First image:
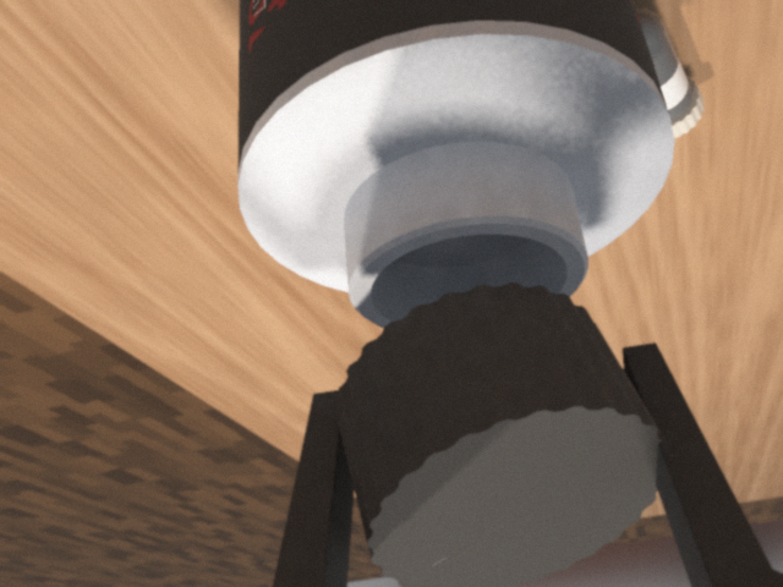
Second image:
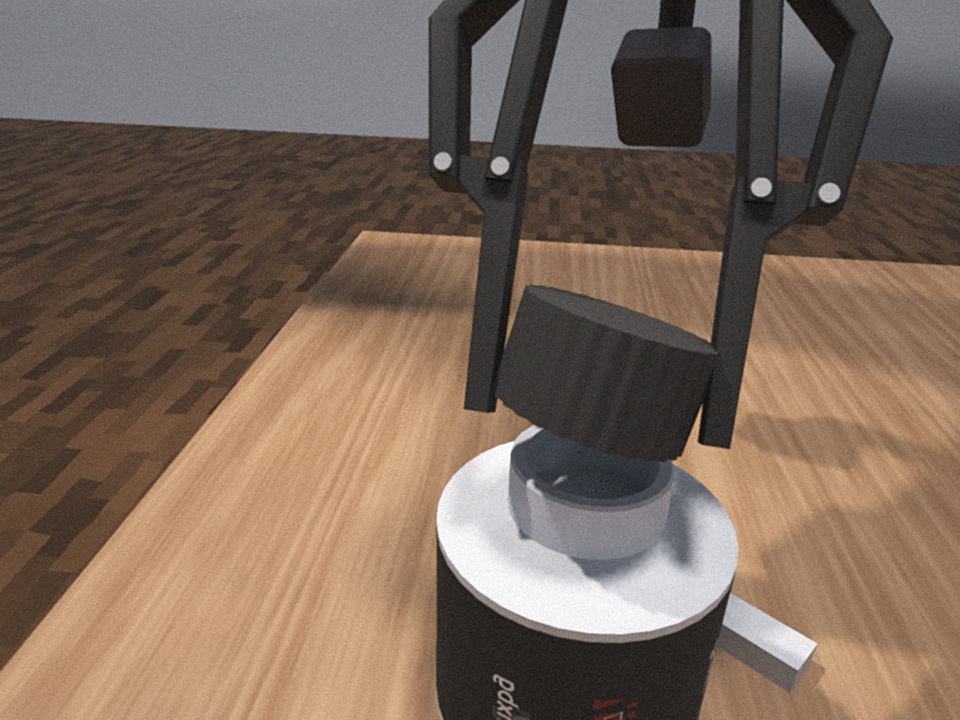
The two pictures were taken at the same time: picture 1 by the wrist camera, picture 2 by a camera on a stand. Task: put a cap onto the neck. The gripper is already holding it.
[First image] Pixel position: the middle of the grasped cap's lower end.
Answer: (471, 386)
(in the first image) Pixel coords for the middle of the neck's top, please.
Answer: (468, 288)
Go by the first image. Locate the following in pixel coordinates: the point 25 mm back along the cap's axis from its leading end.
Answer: (516, 498)
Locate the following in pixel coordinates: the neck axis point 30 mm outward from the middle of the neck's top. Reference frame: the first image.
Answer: (491, 439)
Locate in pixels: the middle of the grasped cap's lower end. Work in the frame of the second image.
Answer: (586, 416)
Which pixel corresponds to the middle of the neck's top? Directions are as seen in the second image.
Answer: (591, 456)
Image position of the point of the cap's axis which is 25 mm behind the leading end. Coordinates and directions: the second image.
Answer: (618, 326)
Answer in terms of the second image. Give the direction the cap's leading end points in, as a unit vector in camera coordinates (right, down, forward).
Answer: [-0.29, 0.93, 0.23]
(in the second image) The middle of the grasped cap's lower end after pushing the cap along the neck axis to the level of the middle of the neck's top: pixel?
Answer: (580, 469)
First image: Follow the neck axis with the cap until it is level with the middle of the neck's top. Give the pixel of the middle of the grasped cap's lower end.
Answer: (460, 306)
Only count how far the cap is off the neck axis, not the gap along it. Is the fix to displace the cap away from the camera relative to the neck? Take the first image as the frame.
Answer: No
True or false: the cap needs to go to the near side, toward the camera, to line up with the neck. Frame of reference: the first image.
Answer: True
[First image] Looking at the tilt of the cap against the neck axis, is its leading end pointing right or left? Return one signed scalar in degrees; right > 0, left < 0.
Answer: -11.2
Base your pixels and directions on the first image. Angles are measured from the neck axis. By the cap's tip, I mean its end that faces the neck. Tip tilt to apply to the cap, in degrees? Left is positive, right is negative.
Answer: -11.2°
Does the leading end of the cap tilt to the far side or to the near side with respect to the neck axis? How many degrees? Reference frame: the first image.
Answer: far side, 16.9°
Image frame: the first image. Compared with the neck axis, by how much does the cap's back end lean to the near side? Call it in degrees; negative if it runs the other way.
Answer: +16.9
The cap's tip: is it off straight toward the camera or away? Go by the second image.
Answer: Toward, by 16.0°.
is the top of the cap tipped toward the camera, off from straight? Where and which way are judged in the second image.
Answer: no
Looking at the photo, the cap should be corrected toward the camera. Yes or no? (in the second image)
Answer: No
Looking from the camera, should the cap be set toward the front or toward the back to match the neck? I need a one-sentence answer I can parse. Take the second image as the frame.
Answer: It should be set toward the back.
